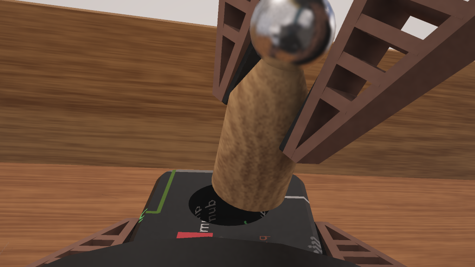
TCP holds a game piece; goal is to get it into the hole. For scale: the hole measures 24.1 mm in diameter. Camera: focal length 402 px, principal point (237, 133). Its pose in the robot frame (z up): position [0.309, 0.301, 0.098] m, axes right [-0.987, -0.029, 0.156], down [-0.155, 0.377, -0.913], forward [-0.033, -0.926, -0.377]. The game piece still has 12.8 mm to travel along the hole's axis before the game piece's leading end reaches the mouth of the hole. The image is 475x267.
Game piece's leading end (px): (248, 186)
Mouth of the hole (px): (229, 202)
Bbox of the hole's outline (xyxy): [188, 182, 270, 225]
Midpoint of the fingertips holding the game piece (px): (262, 126)
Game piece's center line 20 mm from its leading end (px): (267, 119)
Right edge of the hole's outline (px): (270, 203)
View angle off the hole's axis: 59 degrees
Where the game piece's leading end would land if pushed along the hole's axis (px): (247, 229)
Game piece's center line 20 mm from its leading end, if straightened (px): (250, 110)
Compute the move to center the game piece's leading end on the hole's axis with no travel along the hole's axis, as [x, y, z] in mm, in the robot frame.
[5.1, -13.4, -0.9]
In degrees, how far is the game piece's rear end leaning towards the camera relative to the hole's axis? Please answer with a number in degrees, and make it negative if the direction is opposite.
10
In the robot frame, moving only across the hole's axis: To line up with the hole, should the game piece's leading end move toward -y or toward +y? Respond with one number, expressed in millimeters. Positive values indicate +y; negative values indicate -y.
-13
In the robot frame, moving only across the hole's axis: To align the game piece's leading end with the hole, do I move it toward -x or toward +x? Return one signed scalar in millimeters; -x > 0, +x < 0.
-5
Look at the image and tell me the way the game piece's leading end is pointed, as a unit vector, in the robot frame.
[0.05, -0.16, -0.99]
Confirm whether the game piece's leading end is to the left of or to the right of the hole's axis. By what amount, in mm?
Right, 5 mm
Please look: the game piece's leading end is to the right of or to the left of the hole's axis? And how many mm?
Right, 5 mm
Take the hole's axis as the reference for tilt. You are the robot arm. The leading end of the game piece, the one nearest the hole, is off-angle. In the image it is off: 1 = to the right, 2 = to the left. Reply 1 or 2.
2
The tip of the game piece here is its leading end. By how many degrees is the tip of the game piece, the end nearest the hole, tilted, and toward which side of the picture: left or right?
11° to the left
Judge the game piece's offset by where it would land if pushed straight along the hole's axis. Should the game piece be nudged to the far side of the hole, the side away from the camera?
Yes
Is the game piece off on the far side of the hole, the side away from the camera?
No
